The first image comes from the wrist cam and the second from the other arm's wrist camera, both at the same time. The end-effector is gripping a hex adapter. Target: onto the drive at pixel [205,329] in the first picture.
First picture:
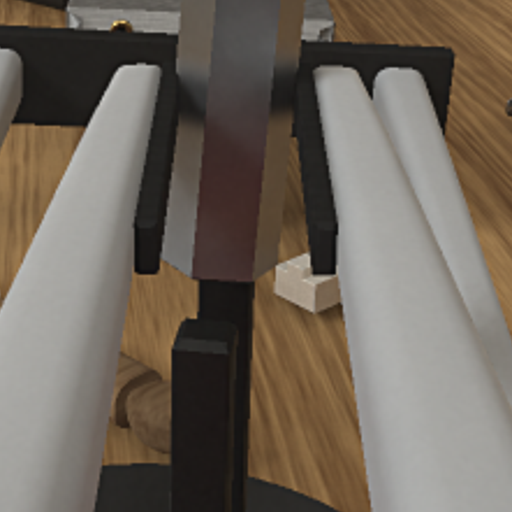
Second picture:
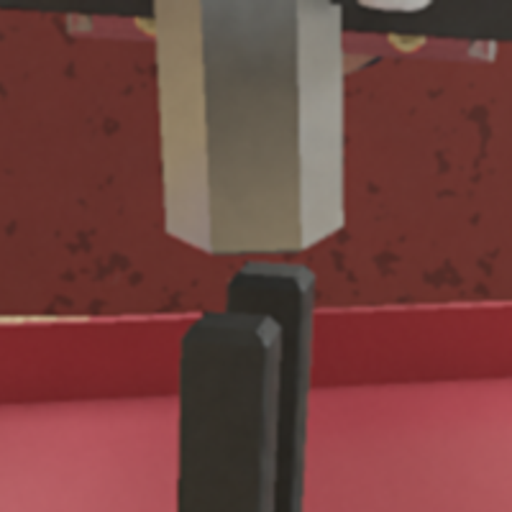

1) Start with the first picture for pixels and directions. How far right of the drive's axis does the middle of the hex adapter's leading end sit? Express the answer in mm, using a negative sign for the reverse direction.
1.3
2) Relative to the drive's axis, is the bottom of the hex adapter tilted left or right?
Left
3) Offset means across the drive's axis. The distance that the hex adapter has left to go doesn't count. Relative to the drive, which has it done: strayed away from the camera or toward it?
away
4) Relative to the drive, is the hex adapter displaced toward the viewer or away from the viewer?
Away from the viewer
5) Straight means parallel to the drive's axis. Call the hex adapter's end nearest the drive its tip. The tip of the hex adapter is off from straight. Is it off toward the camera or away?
toward
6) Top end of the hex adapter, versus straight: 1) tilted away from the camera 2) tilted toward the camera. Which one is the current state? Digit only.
1
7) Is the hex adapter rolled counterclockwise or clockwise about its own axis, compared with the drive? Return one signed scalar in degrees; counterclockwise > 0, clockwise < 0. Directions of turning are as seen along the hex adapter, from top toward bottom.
10.6
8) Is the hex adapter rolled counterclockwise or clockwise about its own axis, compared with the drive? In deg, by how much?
Counterclockwise, 10.6°
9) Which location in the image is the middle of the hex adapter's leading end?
(218, 263)
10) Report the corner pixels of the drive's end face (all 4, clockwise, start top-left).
(185, 316), (232, 320), (226, 343), (177, 339)
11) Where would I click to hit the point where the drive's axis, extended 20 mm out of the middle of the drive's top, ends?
(209, 155)
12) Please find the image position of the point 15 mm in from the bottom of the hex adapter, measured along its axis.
(230, 134)
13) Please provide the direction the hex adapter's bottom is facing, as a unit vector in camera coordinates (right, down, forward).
[-0.09, 0.97, 0.22]
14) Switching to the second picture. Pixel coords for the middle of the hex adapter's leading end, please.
(254, 232)
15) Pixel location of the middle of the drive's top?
(271, 269)
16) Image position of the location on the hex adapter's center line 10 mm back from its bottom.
(250, 98)
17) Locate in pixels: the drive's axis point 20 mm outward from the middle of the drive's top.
(282, 7)
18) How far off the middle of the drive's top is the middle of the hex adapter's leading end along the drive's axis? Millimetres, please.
4.3 mm
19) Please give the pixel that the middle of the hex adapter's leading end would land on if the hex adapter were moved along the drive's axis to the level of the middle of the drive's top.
(252, 288)
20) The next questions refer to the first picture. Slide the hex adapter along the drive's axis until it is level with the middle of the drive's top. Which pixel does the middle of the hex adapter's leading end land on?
(217, 298)
